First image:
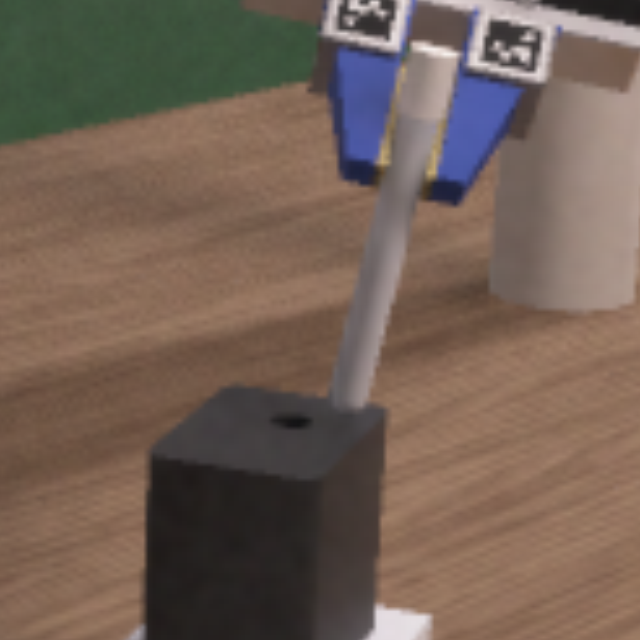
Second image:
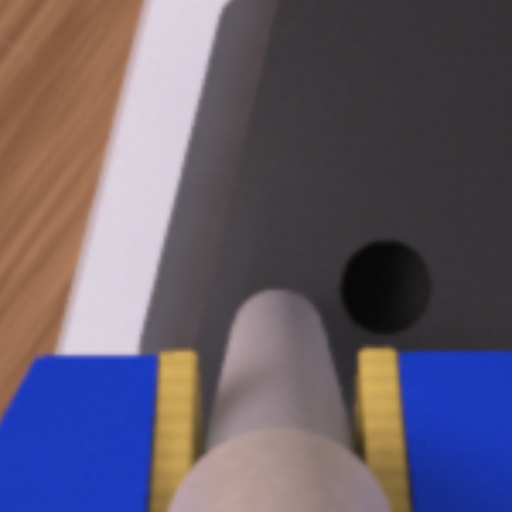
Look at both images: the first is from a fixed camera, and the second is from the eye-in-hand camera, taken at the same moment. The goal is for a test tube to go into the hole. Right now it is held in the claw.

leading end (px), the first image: (343, 413)
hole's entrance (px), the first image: (290, 421)
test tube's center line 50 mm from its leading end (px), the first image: (398, 197)
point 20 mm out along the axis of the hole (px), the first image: (294, 334)
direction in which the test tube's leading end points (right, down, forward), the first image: [-0.19, 0.94, 0.29]
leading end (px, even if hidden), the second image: (277, 329)
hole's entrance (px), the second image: (385, 287)
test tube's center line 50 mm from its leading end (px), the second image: (279, 449)
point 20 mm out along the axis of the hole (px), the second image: (448, 304)
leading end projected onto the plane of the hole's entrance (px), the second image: (275, 328)
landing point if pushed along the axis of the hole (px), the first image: (343, 419)
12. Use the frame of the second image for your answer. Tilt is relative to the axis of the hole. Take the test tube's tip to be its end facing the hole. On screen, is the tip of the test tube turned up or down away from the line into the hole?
up
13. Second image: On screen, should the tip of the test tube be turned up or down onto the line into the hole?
down
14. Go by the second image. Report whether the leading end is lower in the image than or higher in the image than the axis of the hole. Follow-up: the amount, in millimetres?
lower, 3.8 mm
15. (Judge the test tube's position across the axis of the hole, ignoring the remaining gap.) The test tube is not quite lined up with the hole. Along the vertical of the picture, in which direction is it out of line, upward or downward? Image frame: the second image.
Downward
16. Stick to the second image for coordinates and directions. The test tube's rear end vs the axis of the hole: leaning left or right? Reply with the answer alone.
left
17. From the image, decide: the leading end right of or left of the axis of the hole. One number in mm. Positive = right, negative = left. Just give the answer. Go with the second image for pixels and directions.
-11.1
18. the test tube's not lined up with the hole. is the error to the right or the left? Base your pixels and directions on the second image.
to the left
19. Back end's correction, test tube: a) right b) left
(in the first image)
b
